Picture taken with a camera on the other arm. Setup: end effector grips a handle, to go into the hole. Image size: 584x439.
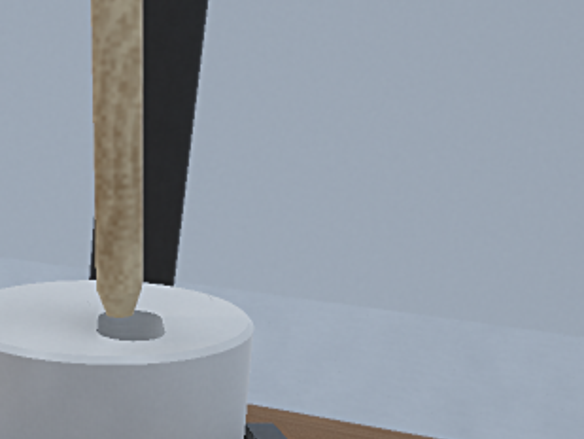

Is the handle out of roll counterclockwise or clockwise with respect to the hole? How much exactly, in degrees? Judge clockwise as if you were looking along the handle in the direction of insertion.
Clockwise, 3°

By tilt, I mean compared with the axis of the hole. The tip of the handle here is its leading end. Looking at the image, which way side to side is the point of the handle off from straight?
Right

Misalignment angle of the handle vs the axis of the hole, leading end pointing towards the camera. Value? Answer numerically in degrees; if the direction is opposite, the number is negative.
1

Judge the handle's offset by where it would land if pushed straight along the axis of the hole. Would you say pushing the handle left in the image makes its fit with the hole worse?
Yes

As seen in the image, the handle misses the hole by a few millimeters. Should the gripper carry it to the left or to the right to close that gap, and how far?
To the right, 1.5 mm

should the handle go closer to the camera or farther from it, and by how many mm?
farther from the camera, 2.3 mm

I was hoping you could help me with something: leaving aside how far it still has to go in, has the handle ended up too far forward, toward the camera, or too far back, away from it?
forward
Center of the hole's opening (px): (130, 324)
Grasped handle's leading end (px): (120, 310)
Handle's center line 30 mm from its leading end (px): (118, 96)
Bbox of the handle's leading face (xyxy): [106, 304, 134, 317]
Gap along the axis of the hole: 2.7 mm
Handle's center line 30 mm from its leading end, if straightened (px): (128, 95)
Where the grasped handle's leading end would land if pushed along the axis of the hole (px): (119, 328)
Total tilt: 3°
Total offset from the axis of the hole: 2.7 mm
